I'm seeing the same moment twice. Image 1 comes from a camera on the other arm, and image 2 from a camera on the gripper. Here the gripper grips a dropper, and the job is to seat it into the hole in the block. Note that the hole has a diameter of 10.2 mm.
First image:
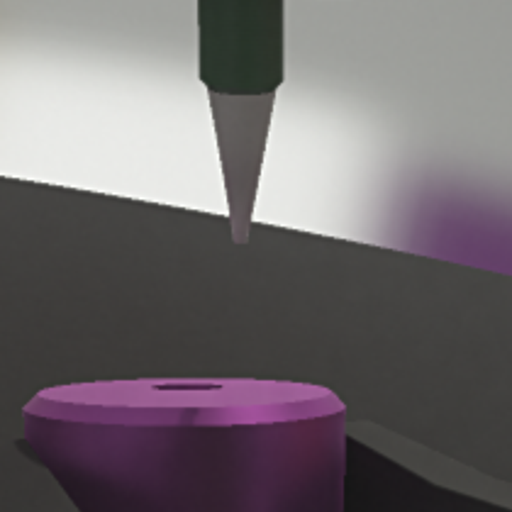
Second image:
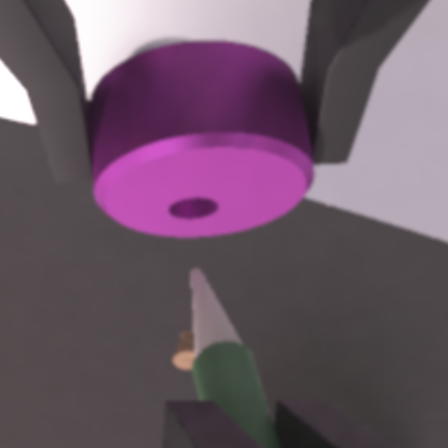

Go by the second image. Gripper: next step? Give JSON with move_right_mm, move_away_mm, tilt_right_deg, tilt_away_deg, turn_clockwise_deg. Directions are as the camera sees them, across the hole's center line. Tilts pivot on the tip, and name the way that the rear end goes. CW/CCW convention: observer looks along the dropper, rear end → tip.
{"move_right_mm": 0.7, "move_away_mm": 15.5, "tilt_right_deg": -8, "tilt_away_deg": 23, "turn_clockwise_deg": 0}
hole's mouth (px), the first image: (186, 387)
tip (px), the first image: (240, 241)
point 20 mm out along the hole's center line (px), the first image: (184, 241)
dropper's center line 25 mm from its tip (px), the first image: (241, 42)
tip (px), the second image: (195, 271)
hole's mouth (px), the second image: (193, 208)
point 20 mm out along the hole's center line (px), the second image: (202, 303)
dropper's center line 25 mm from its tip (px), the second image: (228, 383)
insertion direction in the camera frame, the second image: [-0.03, -0.96, 0.29]
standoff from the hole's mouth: 19.2 mm
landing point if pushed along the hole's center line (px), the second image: (186, 173)
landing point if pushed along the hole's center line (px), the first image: (242, 396)
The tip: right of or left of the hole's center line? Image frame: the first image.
right
